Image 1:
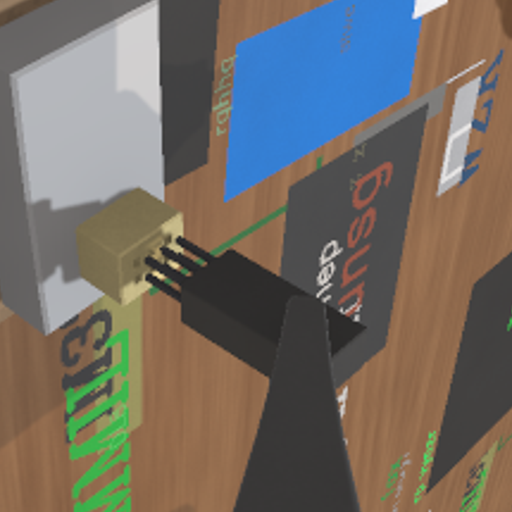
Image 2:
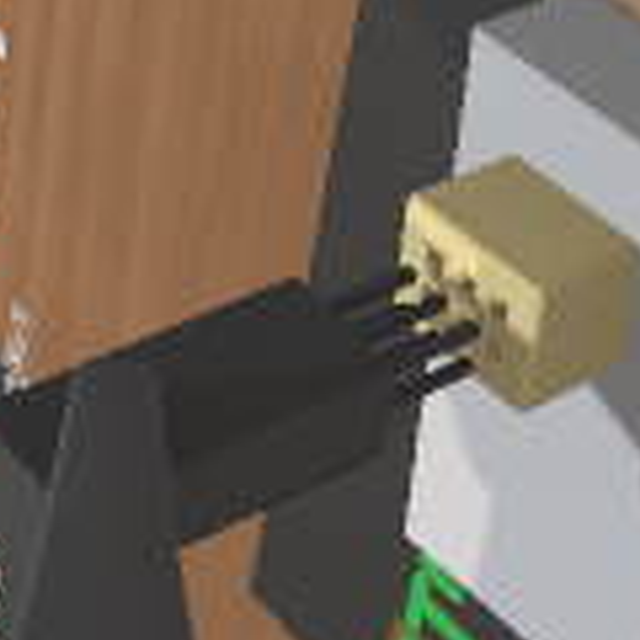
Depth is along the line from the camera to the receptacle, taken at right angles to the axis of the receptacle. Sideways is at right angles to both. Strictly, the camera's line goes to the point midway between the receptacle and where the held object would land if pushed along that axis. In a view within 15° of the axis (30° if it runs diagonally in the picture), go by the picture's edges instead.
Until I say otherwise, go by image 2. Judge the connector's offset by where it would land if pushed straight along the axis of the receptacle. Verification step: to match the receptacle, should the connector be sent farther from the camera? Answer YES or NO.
NO

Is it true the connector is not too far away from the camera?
No

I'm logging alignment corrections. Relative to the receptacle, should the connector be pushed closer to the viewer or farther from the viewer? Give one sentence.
It should be pushed closer to the viewer.
